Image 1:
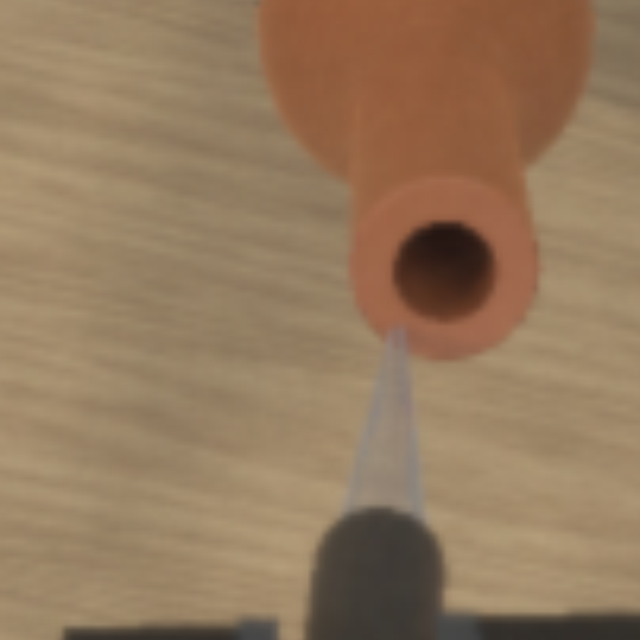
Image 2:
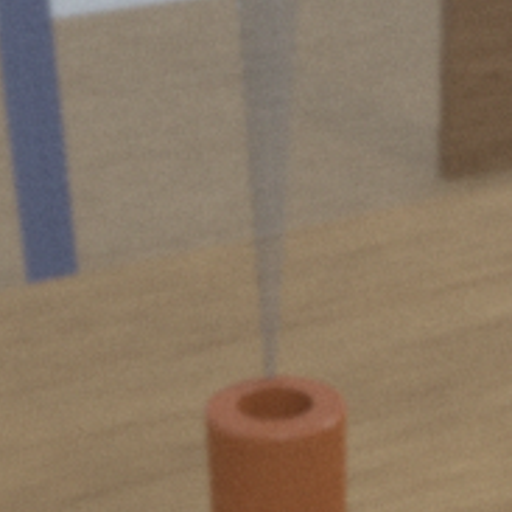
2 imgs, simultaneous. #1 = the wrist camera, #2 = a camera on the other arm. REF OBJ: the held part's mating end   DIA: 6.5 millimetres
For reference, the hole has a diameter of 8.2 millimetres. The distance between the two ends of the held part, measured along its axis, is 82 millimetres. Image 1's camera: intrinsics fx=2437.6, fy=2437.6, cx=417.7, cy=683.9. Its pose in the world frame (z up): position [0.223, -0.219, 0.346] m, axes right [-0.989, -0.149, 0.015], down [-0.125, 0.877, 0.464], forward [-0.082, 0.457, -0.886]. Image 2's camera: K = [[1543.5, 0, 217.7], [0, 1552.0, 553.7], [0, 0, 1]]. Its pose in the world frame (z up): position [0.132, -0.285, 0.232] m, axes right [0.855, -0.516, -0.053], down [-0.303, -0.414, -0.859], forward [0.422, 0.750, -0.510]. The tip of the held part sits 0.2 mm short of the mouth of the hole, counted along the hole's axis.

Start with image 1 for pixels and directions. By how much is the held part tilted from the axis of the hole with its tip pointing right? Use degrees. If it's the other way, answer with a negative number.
2

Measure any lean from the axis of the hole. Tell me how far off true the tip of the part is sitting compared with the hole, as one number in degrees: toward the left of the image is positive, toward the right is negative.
-2°

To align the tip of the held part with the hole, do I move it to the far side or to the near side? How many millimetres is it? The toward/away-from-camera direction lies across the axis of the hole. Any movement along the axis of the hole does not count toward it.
near side, 5 mm

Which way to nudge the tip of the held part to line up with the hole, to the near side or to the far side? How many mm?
near side, 5 mm

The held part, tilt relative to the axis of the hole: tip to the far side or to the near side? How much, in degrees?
far side, 1°

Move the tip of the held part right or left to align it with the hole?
right
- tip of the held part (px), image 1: (398, 333)
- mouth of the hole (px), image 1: (445, 272)
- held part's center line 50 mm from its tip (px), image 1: (376, 604)
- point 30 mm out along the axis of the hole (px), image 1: (456, 413)
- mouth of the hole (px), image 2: (274, 403)
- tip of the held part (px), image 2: (270, 378)
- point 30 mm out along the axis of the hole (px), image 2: (264, 113)
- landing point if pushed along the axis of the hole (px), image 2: (270, 379)
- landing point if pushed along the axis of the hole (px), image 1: (398, 332)

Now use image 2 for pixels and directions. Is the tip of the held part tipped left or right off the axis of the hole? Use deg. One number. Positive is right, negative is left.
-2
